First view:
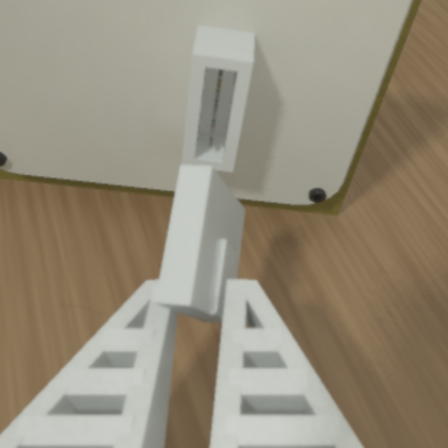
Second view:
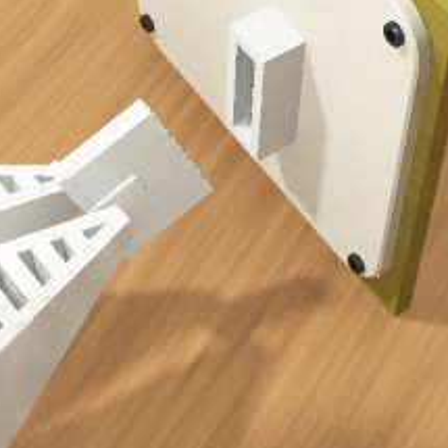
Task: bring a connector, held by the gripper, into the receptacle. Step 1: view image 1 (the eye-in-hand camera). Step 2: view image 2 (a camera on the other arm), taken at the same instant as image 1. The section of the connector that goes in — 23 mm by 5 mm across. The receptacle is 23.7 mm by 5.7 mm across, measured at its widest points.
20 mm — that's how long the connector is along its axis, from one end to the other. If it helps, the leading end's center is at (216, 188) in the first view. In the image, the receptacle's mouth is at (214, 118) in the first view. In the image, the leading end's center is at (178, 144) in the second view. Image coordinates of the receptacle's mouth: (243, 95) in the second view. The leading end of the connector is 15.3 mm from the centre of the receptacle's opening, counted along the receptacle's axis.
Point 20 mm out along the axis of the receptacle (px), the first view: (204, 202)
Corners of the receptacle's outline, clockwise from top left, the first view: (205, 66), (237, 71), (222, 162), (194, 159)
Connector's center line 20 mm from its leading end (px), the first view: (197, 314)
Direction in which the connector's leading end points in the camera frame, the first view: [0.10, -0.88, 0.46]
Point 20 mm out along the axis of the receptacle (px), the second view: (150, 143)
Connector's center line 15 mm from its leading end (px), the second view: (112, 197)
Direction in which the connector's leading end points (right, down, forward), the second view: [0.78, -0.62, 0.03]
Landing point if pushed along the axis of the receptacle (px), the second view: (248, 107)
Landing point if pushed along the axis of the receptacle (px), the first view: (222, 125)
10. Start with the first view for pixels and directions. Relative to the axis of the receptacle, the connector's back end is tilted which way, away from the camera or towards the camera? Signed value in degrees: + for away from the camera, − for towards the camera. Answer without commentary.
24
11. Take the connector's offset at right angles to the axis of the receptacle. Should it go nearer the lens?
Yes
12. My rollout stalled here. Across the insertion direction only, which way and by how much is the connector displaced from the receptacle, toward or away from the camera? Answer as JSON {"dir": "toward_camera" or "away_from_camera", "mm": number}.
{"dir": "away_from_camera", "mm": 2}
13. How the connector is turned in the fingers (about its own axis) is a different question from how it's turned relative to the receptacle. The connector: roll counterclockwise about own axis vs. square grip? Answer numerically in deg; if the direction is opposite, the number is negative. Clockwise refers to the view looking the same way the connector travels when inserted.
10
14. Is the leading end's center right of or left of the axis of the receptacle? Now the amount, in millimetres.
Right, 2 mm
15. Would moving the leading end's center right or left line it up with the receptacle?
Left
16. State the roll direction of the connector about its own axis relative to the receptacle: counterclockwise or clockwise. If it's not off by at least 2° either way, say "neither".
Counterclockwise
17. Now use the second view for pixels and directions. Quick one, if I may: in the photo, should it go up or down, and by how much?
Up, 2 mm
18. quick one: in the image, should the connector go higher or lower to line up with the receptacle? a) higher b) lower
a
